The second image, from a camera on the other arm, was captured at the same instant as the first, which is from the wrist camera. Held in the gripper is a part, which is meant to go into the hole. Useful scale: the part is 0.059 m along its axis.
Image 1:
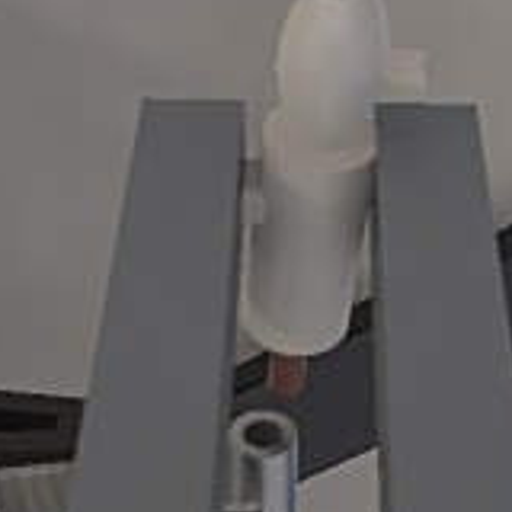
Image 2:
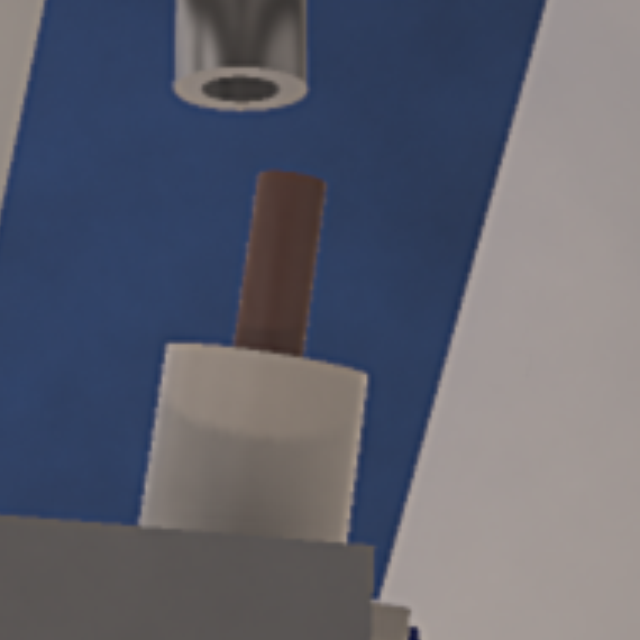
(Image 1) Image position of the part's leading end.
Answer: [285, 383]
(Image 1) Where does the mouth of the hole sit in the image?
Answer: [262, 433]
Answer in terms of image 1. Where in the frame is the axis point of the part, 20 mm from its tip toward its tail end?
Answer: [306, 239]
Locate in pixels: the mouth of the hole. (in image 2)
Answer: [240, 89]
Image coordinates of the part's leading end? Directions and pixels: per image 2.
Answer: [292, 178]
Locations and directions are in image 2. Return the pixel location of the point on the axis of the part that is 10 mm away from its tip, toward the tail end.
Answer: [266, 365]
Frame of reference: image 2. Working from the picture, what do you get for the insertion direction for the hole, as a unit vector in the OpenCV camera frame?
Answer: [0.02, -0.95, 0.32]
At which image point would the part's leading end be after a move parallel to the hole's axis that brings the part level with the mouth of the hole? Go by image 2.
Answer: [292, 104]
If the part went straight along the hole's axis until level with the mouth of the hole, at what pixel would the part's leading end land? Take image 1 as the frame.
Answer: [284, 414]
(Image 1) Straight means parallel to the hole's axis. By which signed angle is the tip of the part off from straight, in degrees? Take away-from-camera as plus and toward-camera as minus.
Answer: +8°
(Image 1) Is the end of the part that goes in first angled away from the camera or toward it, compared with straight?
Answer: away
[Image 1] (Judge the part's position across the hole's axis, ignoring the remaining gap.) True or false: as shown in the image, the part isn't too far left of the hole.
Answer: True
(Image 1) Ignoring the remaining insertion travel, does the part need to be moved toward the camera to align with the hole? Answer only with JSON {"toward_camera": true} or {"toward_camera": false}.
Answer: {"toward_camera": true}
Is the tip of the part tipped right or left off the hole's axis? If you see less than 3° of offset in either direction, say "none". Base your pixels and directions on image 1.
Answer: Left
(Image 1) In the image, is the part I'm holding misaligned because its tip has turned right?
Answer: No
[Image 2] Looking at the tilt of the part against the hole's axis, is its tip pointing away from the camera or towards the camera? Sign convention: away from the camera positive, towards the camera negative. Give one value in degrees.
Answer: -5
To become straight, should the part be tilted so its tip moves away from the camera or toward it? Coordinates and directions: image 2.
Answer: It should be tilted so its tip moves away from the camera.
